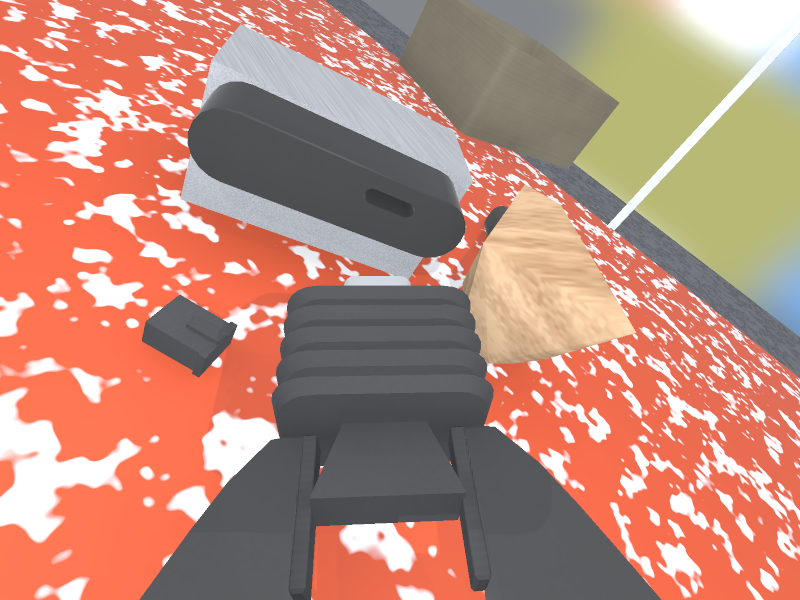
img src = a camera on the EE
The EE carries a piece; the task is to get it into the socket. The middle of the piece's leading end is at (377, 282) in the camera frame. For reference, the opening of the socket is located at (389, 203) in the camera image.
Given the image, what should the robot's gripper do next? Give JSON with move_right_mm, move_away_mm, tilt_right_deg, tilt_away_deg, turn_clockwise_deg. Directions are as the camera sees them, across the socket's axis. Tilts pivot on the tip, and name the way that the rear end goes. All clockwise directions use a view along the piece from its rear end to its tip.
{"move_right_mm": 4.8, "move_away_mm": 0.4, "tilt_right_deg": 0, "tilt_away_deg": 0, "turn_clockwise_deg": 24}
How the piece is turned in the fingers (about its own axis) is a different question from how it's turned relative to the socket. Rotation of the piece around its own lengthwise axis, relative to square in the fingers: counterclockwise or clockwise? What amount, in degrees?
clockwise, 3 degrees
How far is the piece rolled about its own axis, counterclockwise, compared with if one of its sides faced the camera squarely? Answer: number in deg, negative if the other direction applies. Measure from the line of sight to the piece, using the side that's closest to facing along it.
-3
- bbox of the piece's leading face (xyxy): [346, 276, 408, 289]
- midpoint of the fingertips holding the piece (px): (384, 438)
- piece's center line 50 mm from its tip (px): (386, 474)
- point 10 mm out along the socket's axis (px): (391, 221)
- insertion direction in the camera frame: [-0.07, -0.67, 0.74]
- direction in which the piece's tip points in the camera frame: [-0.07, -0.67, 0.74]
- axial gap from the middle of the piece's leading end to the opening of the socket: 38 mm
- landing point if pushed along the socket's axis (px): (373, 203)
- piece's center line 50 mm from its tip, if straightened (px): (386, 474)
